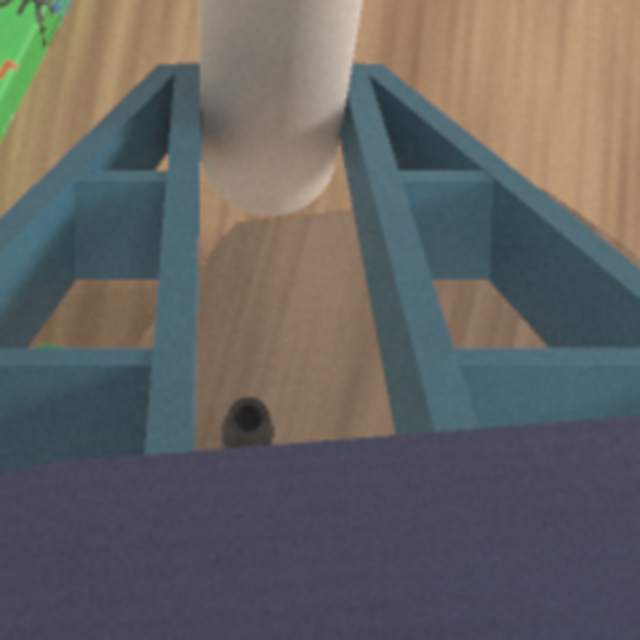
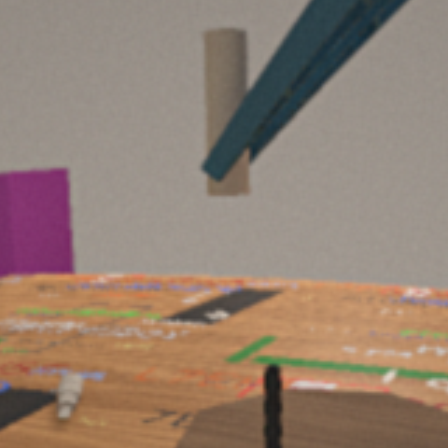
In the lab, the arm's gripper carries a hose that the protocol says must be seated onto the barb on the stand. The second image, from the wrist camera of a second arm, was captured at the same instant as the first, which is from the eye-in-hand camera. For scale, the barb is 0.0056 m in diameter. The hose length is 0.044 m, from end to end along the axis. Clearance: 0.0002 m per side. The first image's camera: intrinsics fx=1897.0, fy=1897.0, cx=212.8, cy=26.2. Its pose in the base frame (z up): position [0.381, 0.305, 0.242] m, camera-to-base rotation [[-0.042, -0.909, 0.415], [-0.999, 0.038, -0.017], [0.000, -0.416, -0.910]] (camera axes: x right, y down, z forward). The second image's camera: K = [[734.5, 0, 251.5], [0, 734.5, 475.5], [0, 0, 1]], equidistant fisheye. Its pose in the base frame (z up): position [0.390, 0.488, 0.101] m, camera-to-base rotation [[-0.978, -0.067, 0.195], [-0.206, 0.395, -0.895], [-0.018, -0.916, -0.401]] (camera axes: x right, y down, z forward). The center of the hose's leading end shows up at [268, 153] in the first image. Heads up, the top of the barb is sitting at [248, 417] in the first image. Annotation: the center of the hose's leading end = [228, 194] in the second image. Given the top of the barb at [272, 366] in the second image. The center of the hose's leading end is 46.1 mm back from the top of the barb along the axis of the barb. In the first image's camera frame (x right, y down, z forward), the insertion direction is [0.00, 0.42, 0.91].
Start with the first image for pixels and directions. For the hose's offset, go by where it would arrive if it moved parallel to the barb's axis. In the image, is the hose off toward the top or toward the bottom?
Top

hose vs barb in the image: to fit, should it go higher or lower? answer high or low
low
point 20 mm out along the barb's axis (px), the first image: [252, 368]
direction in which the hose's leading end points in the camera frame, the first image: [0.00, 0.42, 0.91]
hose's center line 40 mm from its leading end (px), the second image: [225, 46]
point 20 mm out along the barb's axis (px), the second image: [271, 293]
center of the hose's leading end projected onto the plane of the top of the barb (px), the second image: [232, 363]
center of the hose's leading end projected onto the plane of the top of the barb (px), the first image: [256, 309]
